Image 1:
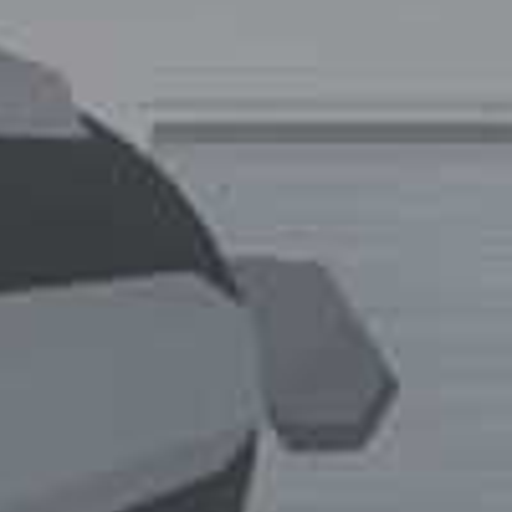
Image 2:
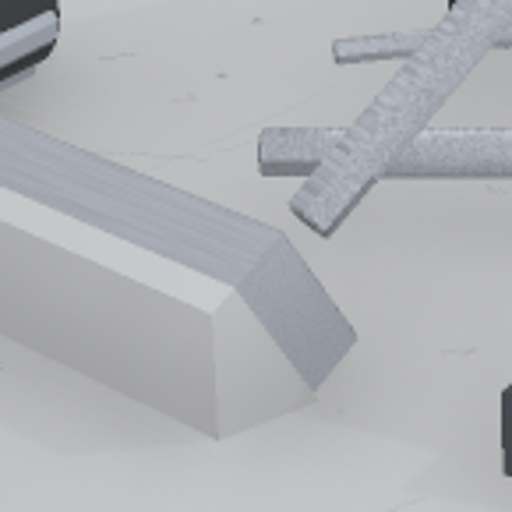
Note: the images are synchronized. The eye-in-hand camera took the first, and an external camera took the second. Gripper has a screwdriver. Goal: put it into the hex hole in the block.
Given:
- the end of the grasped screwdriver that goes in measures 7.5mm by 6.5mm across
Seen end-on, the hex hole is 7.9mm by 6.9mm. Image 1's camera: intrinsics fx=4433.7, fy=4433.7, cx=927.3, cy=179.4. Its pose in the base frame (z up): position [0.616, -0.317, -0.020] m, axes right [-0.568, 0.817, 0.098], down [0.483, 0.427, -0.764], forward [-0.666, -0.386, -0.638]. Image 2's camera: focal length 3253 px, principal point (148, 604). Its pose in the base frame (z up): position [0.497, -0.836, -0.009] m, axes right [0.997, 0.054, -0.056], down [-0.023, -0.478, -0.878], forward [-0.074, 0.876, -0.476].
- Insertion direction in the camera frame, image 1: [-0.15, -0.12, 0.98]
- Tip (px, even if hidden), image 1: (286, 325)
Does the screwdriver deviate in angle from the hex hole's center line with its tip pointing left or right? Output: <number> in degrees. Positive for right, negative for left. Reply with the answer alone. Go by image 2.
-1
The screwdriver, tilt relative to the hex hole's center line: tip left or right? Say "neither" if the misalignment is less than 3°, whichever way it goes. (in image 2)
neither
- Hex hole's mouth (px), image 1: (324, 387)
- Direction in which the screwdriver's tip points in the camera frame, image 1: [-0.01, 0.00, 1.00]
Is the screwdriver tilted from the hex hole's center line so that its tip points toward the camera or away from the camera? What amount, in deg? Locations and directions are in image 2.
Away, 11°
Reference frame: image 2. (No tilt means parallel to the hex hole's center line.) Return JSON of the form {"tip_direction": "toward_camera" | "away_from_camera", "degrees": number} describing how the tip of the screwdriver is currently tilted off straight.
{"tip_direction": "away_from_camera", "degrees": 11}
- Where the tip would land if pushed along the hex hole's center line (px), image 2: (278, 256)
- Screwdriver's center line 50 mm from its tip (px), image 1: (111, 365)
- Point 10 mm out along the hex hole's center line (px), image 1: (327, 419)
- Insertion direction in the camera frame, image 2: [-0.62, 0.76, -0.17]
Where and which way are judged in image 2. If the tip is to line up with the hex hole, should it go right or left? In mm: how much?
Right, 1.8 mm
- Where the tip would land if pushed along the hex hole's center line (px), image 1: (286, 308)
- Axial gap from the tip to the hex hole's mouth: 6.1 mm
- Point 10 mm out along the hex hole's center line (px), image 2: (328, 216)
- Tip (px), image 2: (306, 222)
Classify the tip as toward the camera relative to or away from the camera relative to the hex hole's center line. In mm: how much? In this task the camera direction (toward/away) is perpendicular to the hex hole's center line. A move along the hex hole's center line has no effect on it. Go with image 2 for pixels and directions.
Toward, 4.3 mm
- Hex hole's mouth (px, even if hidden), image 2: (283, 271)
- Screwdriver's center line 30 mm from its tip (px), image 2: (451, 50)
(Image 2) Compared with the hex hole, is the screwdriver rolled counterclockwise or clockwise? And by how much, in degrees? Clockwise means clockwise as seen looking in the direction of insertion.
Counterclockwise, 1°
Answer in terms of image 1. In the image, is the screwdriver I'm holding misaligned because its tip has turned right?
Yes
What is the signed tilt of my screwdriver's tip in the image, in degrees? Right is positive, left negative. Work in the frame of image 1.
8°
